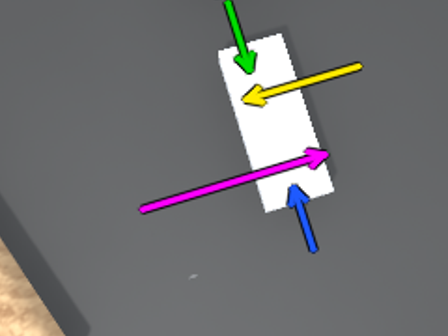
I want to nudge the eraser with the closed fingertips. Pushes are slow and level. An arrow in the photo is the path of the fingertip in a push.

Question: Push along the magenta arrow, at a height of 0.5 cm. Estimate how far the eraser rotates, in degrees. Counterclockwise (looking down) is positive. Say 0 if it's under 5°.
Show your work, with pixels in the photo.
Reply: The push goes from [142, 209] to [324, 154].
In the photo, it goes mostly right.
The center of mass is at [273, 123].
The push's line passes below the center of mass.
Pushing right, below the center of mass, turns it counterclockwise.
Answer: 51
